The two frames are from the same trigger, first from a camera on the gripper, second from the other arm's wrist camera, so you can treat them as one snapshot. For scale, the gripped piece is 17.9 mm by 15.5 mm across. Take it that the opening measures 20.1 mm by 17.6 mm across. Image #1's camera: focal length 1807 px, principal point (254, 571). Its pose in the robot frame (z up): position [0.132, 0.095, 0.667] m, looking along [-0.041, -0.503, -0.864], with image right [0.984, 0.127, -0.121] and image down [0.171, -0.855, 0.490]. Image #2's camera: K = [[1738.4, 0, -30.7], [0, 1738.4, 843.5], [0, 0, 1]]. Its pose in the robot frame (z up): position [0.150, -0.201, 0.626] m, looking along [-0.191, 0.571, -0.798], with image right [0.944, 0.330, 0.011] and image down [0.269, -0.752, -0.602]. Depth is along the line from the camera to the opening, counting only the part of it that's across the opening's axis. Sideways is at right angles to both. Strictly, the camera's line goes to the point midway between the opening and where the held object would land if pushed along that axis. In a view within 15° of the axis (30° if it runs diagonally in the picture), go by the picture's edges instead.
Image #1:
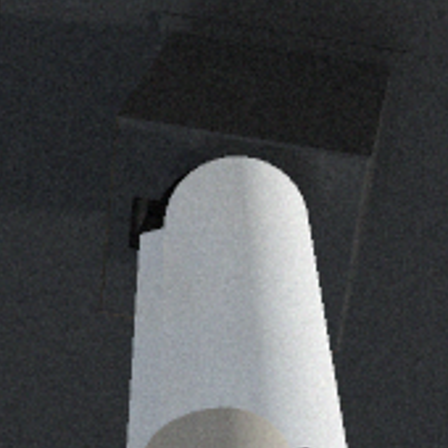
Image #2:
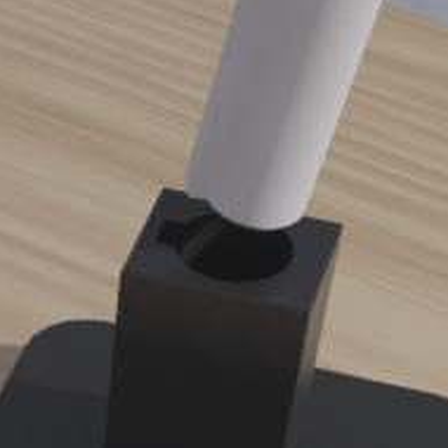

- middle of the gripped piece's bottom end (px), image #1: (236, 223)
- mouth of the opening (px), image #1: (229, 238)
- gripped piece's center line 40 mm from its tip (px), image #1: (247, 379)
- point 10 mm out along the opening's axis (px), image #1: (217, 269)
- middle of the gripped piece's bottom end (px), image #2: (251, 199)
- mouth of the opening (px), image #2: (233, 246)
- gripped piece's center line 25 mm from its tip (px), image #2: (305, 40)
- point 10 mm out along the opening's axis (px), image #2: (243, 184)
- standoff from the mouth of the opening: 5.5 mm
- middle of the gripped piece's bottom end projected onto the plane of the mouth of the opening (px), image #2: (246, 233)
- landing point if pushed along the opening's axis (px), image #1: (242, 207)

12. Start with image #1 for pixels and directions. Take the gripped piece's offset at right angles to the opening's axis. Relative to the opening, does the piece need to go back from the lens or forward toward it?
Back from the lens, 3.9 mm.

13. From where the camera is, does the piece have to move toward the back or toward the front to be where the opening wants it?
back

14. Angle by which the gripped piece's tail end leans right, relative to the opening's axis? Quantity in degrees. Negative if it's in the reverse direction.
9

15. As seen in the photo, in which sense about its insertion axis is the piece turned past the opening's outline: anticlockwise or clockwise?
anticlockwise

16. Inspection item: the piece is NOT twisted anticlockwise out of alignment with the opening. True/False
False
